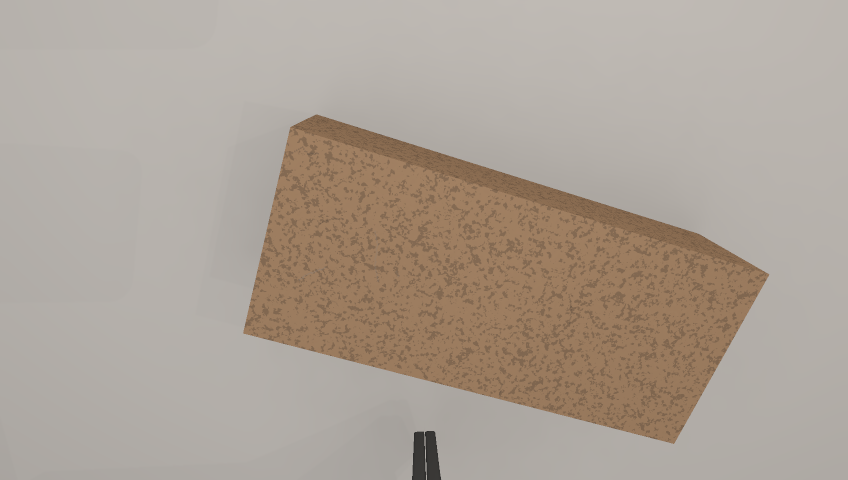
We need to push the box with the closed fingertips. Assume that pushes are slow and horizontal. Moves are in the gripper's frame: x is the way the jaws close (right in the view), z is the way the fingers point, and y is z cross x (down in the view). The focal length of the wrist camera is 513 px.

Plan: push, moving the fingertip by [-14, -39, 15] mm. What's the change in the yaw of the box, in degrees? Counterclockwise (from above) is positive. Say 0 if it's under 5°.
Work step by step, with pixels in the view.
The push goes from [425, 445] to [347, 279].
In the view, it goes mostly up.
The center of mass is at [494, 278]. Projected to the push's height, it's at [491, 270].
The push's line passes left of the center of mass.
Pushing up, left of the center of mass, turns it clockwise.
Answer: -18
